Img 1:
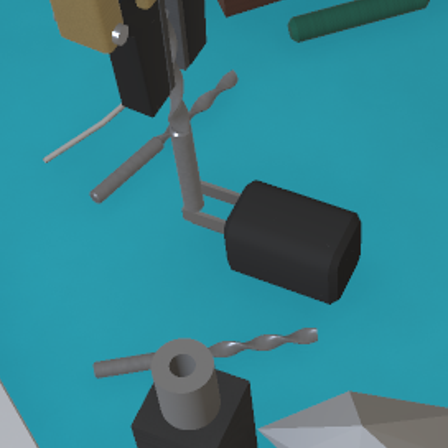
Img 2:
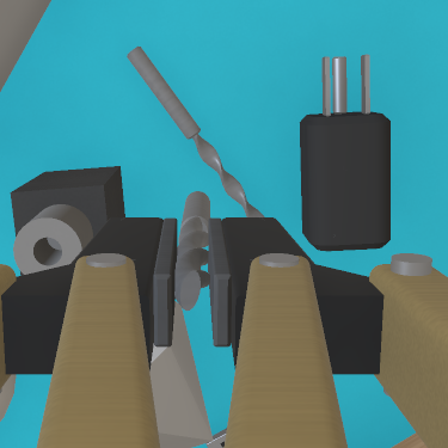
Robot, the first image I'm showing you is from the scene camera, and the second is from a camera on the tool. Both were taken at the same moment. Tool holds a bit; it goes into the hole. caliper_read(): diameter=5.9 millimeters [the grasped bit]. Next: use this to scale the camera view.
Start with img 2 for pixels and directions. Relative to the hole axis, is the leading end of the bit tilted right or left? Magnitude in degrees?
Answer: 1° right

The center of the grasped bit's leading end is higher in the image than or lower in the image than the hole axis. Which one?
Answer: Higher

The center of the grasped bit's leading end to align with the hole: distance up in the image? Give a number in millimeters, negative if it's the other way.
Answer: -15.8
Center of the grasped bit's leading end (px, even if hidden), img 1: [194, 205]
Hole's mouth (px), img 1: [182, 365]
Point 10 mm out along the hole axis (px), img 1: [178, 347]
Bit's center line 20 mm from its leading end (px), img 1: [186, 163]
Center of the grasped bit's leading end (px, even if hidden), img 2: [197, 203]
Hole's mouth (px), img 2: [47, 251]
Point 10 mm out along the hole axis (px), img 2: [40, 259]
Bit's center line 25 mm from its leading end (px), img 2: [196, 221]
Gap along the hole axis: 19.1 mm
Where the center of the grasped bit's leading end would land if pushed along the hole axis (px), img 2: [197, 192]
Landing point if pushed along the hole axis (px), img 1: [200, 243]

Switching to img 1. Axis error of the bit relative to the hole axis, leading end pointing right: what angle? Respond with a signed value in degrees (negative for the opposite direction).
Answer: 1
